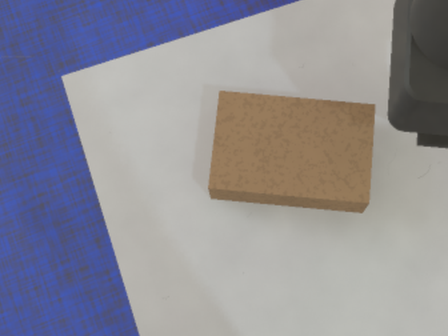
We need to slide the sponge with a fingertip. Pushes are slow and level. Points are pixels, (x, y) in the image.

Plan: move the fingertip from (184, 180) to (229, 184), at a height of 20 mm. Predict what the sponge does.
It slides, and turns counterclockwise by about 5° (seen from above).
